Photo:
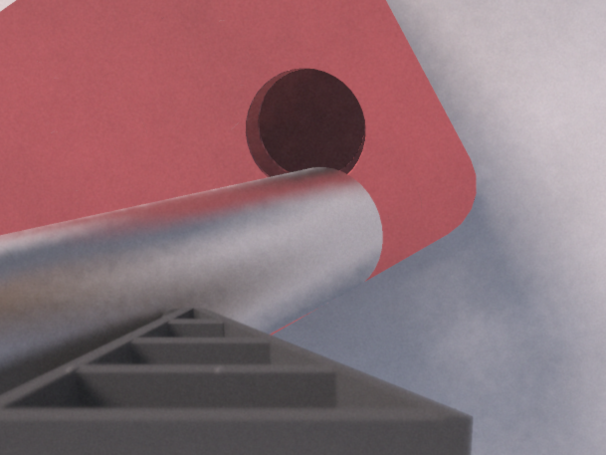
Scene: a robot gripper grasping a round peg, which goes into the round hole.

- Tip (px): [325, 232]
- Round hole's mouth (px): [305, 131]
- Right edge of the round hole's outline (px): [365, 131]
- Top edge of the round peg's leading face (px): [324, 167]
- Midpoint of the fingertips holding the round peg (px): [40, 352]
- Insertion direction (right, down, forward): [0.00, -0.33, 0.95]
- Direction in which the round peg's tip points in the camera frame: [0.46, -0.29, 0.84]
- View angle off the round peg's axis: 32 degrees
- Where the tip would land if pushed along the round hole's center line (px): [328, 213]
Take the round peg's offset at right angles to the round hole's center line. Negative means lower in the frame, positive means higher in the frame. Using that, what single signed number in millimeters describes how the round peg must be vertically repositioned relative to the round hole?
+20.3 mm
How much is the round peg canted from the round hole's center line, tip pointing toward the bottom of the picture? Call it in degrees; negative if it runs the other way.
0
